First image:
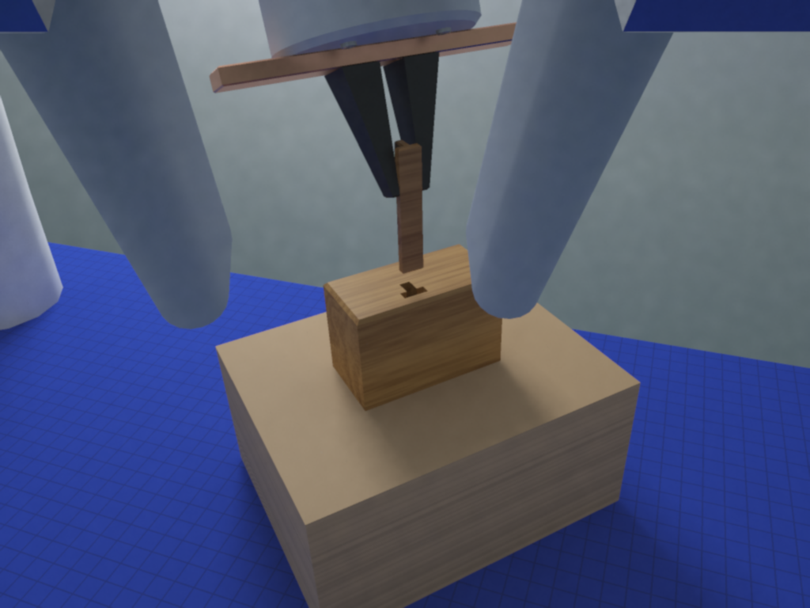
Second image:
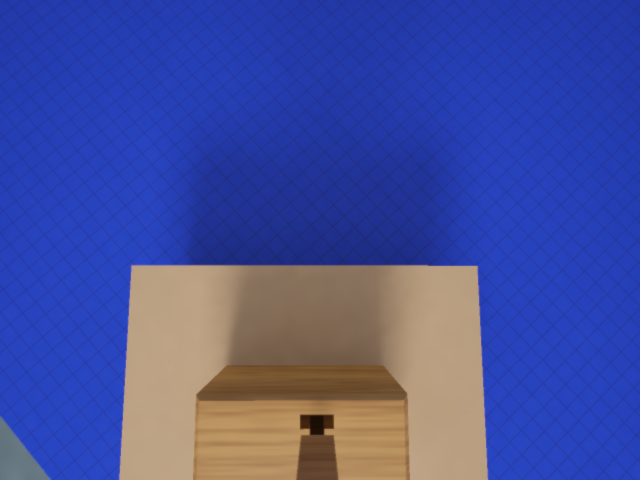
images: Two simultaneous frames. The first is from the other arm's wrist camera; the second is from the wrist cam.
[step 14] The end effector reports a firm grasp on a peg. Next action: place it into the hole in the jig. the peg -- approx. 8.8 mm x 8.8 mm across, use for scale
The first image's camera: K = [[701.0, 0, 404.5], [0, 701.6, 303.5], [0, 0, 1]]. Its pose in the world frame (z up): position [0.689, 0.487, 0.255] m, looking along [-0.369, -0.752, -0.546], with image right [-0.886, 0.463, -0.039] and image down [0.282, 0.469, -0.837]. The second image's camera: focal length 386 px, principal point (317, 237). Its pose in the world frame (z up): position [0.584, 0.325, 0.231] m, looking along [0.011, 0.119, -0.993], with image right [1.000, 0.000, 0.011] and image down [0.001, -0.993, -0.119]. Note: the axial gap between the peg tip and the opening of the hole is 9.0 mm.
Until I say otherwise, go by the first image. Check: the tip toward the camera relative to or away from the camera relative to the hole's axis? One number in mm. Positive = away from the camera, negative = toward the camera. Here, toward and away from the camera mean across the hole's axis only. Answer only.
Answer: 1.4
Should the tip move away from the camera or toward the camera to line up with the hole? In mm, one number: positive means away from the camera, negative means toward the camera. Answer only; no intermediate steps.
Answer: -1.4
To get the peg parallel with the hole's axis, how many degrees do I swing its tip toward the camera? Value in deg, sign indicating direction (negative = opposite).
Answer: 0
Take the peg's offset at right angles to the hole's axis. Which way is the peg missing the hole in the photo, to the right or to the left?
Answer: It's missing it to the left.
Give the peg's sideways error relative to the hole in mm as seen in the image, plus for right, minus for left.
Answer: -0.6 mm
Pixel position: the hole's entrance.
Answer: (410, 288)
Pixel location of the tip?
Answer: (407, 266)
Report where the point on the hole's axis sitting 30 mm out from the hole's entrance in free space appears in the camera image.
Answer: (407, 218)
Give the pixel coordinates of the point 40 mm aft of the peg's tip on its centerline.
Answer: (404, 167)
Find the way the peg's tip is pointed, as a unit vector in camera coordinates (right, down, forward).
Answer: [0.03, 0.84, 0.54]
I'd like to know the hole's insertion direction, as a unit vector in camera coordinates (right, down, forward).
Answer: [0.04, 0.84, 0.55]
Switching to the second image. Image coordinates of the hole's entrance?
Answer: (317, 432)
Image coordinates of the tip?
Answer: (317, 451)
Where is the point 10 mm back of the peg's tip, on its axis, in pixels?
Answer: (317, 468)
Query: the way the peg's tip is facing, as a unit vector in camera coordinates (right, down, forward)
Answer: [0.00, 0.12, 0.99]
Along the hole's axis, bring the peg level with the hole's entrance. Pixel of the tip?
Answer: (317, 438)
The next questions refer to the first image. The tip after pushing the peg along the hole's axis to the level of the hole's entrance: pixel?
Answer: (408, 287)
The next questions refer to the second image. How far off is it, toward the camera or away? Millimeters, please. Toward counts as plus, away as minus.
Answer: -1.5 mm
